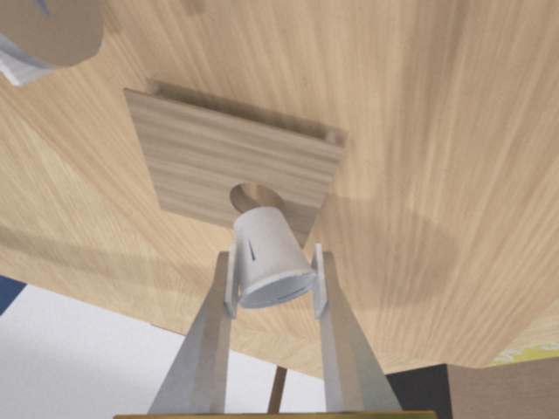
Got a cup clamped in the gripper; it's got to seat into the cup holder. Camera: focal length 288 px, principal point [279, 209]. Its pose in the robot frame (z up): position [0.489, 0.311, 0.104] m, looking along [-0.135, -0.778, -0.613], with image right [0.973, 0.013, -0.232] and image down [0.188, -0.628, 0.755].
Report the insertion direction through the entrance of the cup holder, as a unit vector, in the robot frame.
[0.00, 0.00, -1.00]
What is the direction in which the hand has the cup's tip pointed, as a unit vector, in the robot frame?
[-0.51, 0.10, -0.85]
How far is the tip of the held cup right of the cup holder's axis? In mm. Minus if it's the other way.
3.4
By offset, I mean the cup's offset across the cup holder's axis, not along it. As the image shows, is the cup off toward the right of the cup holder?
Yes
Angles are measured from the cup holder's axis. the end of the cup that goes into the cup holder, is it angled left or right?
left
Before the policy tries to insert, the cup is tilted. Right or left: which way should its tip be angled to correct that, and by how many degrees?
Right, 31 degrees
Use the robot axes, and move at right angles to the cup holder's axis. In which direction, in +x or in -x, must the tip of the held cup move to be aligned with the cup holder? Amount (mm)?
-x, 3.4 mm
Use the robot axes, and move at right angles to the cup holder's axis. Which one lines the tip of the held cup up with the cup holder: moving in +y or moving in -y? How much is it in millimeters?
+y, 0.7 mm
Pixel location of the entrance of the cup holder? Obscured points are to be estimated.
[257, 203]
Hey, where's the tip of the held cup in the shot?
[258, 221]
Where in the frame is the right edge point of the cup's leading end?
[280, 219]
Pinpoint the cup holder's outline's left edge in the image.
[229, 193]
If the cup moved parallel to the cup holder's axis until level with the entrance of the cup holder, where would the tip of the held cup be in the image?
[263, 205]
